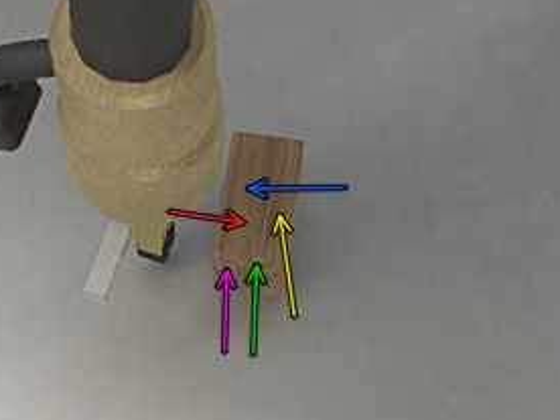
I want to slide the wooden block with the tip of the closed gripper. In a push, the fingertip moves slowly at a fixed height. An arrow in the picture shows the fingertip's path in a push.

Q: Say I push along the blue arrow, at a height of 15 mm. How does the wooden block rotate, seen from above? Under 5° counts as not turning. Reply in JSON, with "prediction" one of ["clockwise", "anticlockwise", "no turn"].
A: {"prediction": "anticlockwise"}
